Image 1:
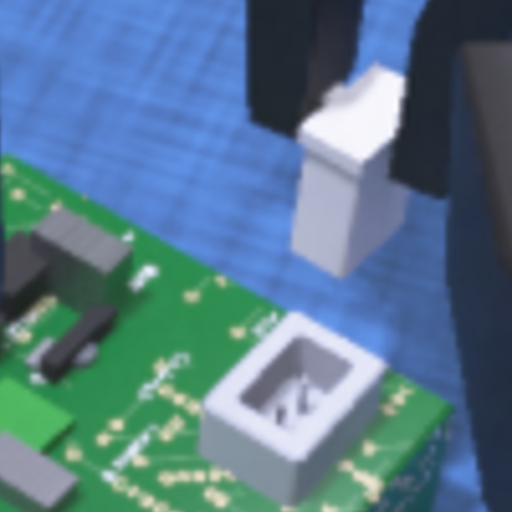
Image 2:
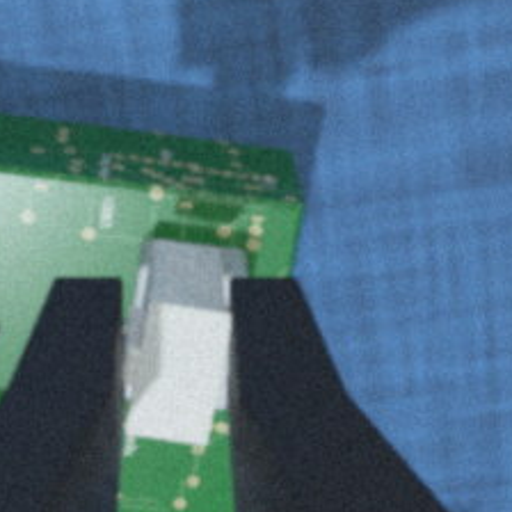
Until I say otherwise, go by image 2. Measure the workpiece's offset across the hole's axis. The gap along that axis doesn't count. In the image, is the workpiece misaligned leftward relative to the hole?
Yes
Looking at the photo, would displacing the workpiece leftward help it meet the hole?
No
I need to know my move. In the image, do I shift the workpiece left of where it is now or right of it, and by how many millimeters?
Right of it, 1 mm
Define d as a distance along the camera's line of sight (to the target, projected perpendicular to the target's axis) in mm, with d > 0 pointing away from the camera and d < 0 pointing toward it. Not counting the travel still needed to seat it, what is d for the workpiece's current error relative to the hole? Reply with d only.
-11
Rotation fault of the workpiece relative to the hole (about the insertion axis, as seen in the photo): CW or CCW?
CW
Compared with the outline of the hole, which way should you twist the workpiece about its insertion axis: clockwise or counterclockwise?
Twist it counterclockwise.
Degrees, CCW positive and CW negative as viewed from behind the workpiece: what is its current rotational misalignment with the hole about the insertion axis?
-2.2°
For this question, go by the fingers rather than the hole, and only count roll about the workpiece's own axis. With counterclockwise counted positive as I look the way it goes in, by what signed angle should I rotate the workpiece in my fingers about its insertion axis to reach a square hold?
9.9°
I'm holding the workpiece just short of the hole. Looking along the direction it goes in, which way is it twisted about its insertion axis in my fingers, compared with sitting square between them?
Clockwise
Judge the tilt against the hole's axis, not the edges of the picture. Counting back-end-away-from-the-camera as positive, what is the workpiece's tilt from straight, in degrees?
-1.5 degrees
